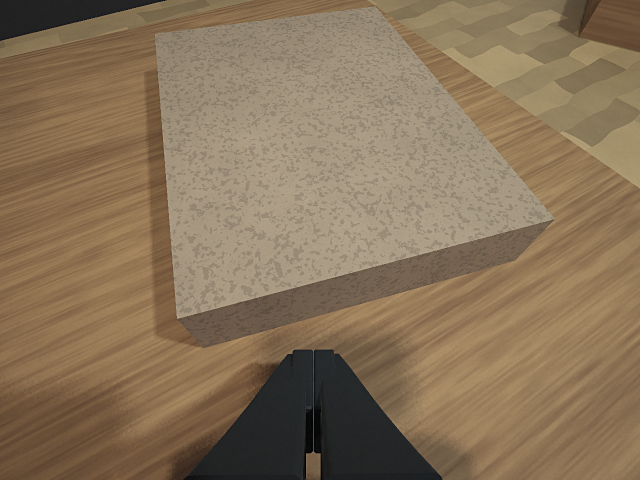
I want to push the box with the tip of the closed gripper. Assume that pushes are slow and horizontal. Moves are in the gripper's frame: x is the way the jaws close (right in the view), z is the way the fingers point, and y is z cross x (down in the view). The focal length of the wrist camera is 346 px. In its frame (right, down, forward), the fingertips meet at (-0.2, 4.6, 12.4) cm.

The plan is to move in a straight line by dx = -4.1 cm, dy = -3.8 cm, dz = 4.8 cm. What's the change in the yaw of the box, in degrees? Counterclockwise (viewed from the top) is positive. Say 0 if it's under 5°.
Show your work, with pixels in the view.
The push goes from (313, 369) to (222, 229).
In the view, it goes mostly up.
The center of mass is at (312, 132). Projected to the push's height, it's at (311, 114).
The push's line passes left of the center of mass.
Pushing up, left of the center of mass, turns it clockwise.
Answer: -14

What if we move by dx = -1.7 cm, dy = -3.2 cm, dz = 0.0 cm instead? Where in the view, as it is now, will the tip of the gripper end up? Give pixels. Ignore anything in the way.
(261, 287)

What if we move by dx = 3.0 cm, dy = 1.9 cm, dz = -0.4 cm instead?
(396, 418)

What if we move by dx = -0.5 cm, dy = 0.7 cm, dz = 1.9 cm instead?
(301, 351)
